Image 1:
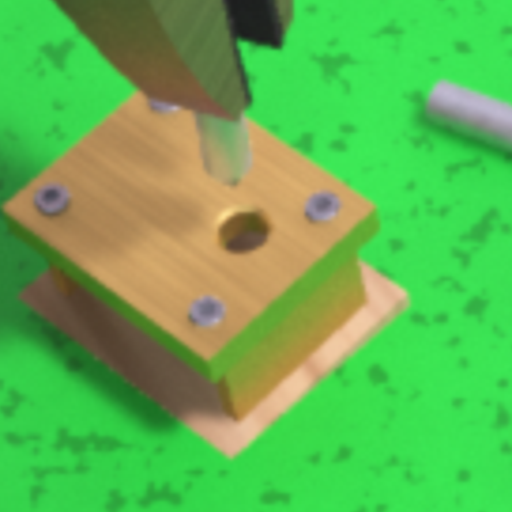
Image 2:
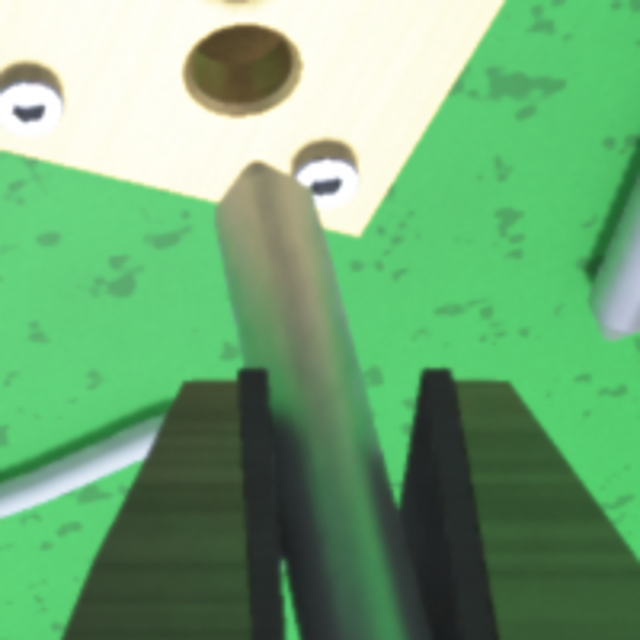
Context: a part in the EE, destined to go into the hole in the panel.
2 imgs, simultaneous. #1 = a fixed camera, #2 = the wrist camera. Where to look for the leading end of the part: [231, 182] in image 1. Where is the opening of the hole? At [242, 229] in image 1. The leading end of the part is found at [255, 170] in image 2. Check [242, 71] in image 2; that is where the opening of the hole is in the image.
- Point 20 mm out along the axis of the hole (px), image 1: [220, 141]
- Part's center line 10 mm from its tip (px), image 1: [222, 134]
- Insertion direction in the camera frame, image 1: [0.11, 0.64, 0.76]
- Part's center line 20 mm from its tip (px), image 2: [306, 389]
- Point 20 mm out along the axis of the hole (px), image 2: [266, 264]
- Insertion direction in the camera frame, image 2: [-0.04, -0.70, 0.71]
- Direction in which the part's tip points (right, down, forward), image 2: [-0.11, -0.70, 0.71]
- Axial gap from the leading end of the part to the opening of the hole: 10.8 mm
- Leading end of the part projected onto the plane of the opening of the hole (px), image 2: [243, 72]
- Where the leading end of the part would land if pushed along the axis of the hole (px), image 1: [243, 229]

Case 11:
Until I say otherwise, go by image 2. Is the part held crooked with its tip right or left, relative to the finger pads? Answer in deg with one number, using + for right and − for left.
-6

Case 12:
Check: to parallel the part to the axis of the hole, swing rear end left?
Yes

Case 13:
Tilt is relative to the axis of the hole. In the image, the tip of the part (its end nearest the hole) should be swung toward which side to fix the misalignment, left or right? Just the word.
right

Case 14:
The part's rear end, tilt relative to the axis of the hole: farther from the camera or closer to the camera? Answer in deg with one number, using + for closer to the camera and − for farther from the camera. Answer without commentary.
-1

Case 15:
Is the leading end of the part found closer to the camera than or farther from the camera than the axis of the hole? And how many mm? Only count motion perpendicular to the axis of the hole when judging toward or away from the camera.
0.1 mm farther
